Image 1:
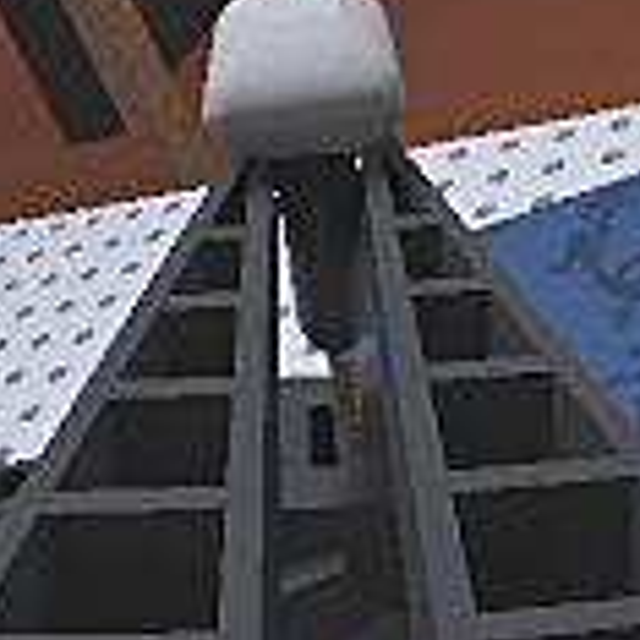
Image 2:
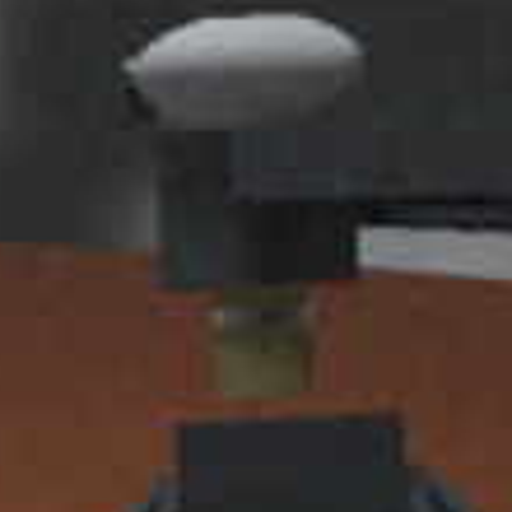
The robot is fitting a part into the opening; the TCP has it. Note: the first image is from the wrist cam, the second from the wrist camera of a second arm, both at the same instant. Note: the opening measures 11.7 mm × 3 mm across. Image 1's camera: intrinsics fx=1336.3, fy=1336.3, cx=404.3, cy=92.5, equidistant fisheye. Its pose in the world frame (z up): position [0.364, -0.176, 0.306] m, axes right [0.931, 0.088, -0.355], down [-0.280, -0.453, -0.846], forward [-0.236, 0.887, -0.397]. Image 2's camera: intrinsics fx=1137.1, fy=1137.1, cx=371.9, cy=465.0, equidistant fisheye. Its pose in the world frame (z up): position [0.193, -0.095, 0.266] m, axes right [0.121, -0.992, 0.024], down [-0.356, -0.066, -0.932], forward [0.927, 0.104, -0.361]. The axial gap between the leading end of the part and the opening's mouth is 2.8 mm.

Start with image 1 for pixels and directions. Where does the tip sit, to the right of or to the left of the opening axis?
right
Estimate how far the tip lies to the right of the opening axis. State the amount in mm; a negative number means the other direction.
3
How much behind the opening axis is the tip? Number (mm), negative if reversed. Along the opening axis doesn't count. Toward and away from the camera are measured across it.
2
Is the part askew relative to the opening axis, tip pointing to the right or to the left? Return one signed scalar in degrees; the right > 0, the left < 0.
4
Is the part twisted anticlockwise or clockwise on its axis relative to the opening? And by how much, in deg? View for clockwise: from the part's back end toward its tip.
0°
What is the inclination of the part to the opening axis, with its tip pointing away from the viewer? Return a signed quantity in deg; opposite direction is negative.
0
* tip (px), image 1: (347, 399)
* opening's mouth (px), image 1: (322, 435)
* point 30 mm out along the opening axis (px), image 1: (304, 174)
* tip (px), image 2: (265, 395)
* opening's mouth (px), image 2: (288, 418)
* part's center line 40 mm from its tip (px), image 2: (250, 58)
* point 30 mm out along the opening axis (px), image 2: (275, 159)
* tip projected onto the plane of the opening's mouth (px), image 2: (267, 419)
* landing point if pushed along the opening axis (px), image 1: (348, 421)
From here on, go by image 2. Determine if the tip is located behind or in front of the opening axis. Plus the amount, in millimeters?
behind, 3 mm
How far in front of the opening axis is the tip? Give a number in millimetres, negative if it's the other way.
-3
